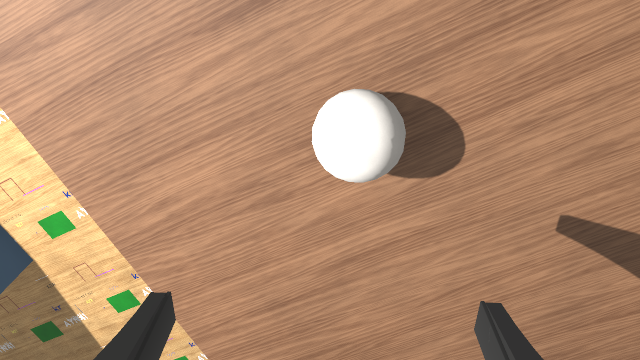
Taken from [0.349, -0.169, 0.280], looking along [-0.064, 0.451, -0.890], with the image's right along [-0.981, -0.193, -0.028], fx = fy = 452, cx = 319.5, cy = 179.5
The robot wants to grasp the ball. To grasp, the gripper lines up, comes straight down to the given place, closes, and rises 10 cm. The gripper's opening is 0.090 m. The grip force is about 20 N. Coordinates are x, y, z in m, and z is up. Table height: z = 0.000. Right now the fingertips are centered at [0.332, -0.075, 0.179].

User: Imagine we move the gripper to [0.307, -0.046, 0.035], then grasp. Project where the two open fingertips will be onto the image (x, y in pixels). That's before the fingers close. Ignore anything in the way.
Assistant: [285, 184] and [433, 188]

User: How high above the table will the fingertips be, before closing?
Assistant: 0.035 m

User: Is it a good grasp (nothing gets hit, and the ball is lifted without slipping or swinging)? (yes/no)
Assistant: no

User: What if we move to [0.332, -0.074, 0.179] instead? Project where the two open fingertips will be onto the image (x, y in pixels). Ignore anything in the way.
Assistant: [173, 310] and [474, 319]

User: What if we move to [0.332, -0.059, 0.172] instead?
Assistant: [178, 327] and [453, 336]

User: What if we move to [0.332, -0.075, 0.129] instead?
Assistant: [213, 217] and [441, 223]
